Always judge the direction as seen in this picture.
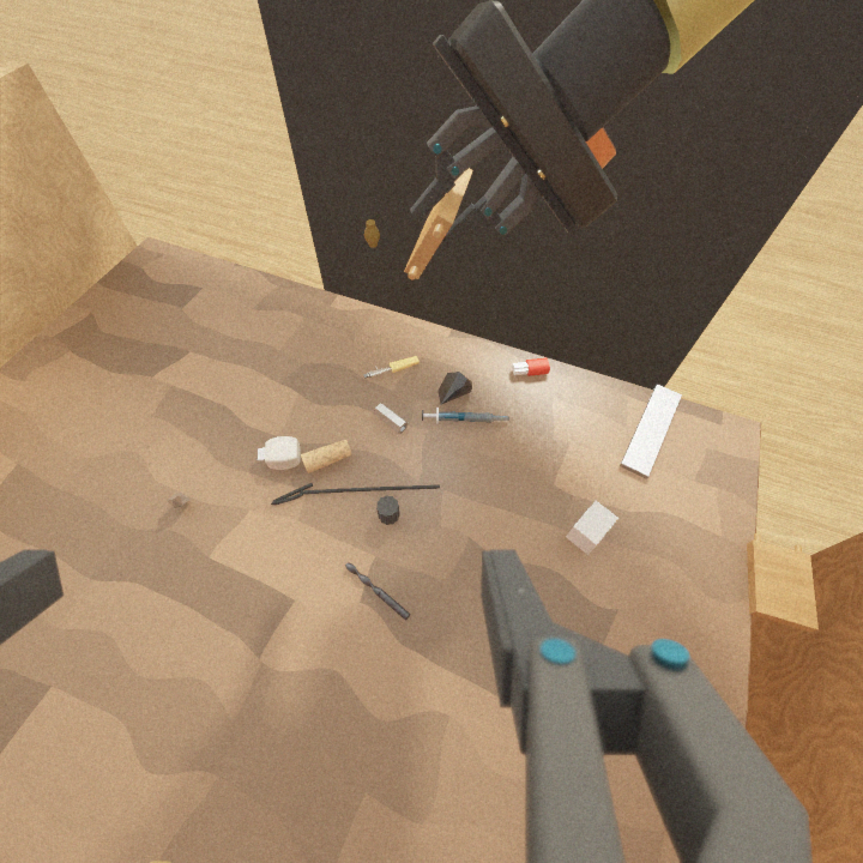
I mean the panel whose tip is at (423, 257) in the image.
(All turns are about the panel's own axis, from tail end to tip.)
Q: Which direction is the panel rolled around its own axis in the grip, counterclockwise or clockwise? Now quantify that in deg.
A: Counterclockwise, 19°
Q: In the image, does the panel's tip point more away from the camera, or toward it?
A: Toward
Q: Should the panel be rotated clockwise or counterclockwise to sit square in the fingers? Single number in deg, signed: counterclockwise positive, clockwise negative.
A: -19
